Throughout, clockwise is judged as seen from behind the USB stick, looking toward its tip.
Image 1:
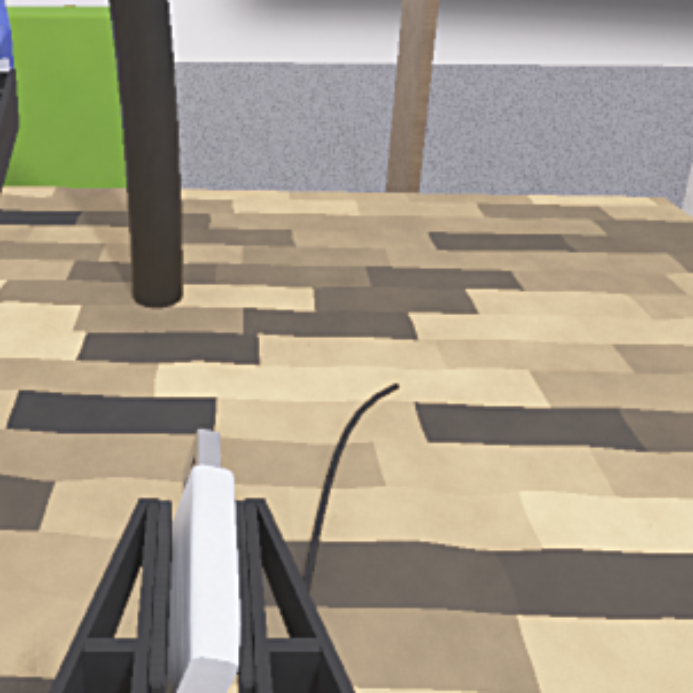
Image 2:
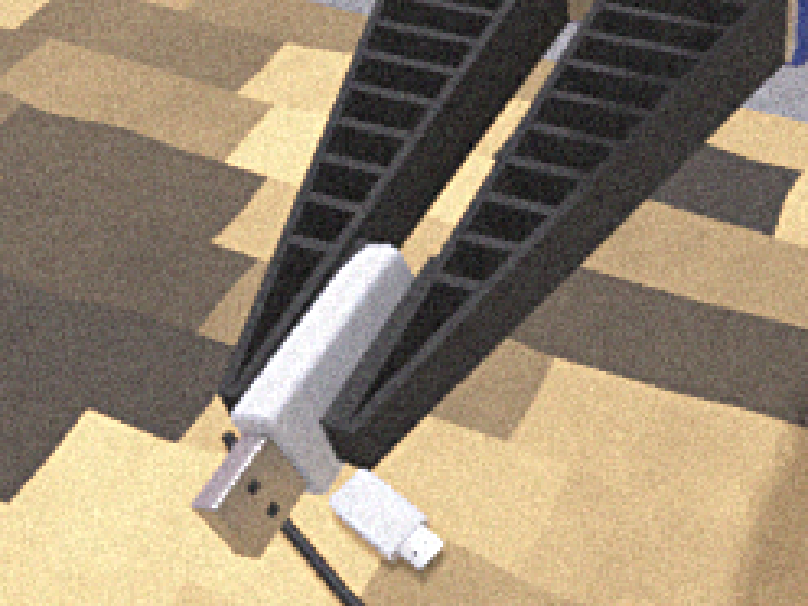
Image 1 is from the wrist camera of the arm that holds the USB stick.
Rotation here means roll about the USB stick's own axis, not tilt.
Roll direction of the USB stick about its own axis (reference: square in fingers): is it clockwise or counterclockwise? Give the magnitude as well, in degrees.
Clockwise, 16°
